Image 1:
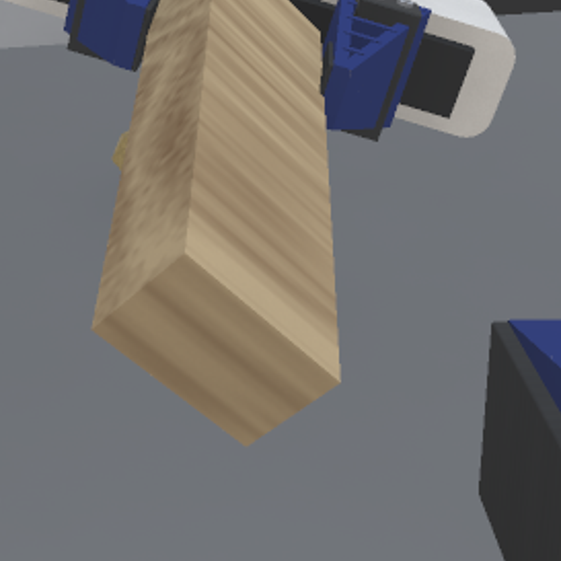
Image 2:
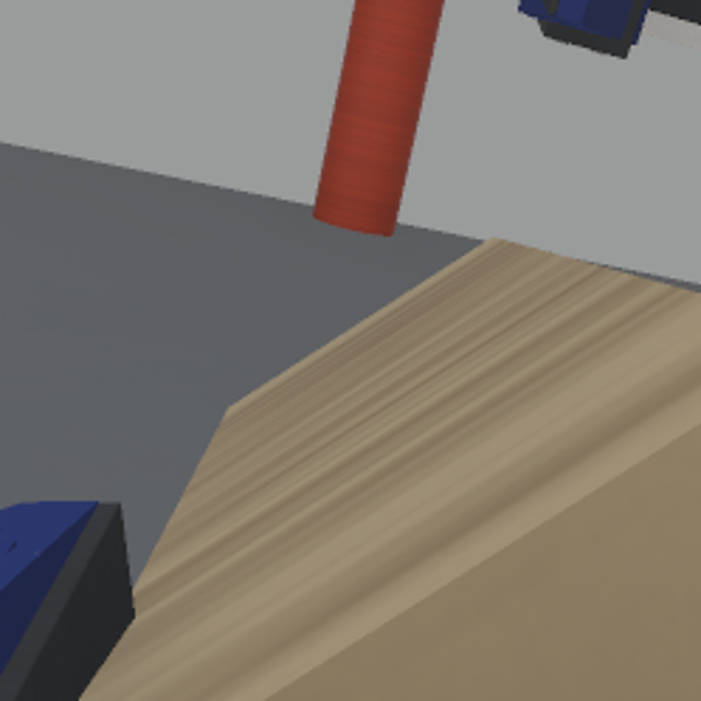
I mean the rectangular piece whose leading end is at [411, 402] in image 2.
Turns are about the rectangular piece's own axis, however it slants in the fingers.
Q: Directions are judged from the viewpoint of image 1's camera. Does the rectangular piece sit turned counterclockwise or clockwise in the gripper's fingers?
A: Clockwise
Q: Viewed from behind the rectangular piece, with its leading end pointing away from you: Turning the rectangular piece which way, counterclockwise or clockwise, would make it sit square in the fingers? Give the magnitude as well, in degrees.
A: Clockwise, 31°
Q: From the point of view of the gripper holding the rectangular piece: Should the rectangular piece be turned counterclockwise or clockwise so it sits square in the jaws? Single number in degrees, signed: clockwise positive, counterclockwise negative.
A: 31
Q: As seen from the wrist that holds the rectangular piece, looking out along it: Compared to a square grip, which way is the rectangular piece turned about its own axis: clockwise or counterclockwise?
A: Counterclockwise
